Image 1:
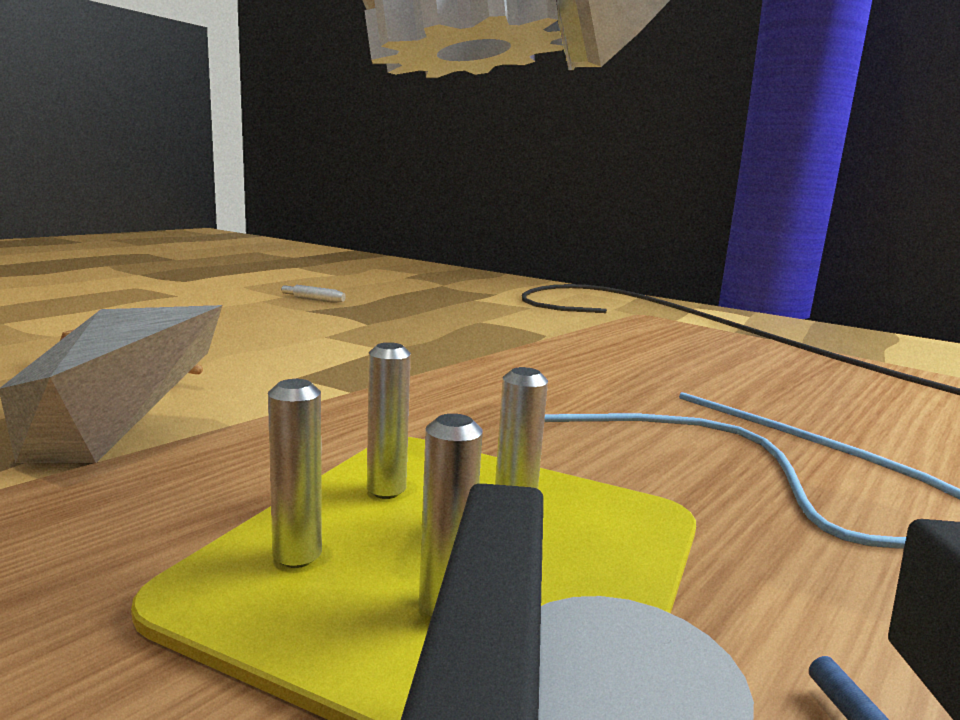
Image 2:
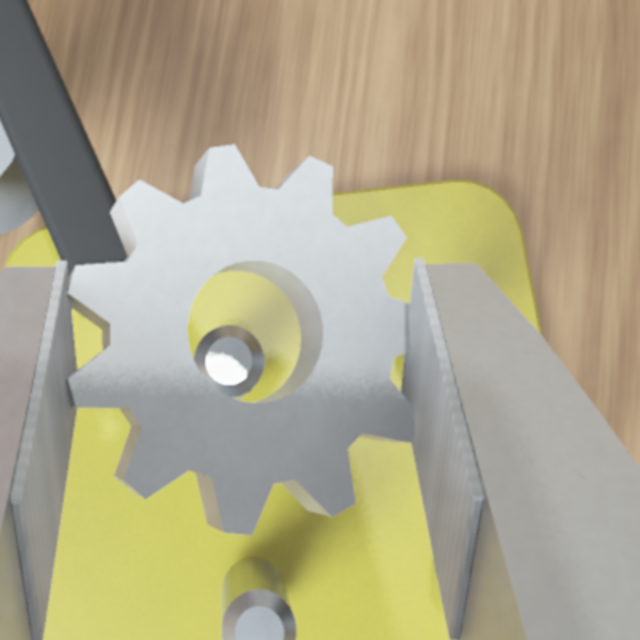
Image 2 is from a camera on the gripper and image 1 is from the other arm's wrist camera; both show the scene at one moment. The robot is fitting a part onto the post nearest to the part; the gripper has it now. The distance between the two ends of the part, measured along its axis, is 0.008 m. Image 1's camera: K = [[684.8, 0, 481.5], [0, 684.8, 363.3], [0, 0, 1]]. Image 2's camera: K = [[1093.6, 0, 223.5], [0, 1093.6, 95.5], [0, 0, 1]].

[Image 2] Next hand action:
Tilt the part's top 12° left, pivoting on its leading end. Move the part 0.6 mm left and 0.9 mm up in the image. Then guide it straight on.
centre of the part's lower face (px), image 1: (473, 50)
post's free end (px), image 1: (454, 419)
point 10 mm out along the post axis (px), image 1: (457, 370)
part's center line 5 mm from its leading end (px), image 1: (470, 18)
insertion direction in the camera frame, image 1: [-0.06, 0.96, 0.28]
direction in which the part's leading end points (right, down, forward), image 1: [0.12, 0.98, 0.18]
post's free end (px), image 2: (229, 360)
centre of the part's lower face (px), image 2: (237, 336)
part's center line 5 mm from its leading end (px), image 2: (249, 332)
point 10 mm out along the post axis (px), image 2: (229, 357)
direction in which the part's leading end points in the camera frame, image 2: [-0.20, 0.28, 0.94]
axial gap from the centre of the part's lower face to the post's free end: 65.9 mm
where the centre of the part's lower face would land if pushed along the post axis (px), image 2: (233, 366)
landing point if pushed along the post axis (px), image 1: (454, 417)
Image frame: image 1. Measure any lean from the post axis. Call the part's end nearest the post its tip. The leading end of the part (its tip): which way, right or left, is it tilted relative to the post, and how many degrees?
Right, 10°
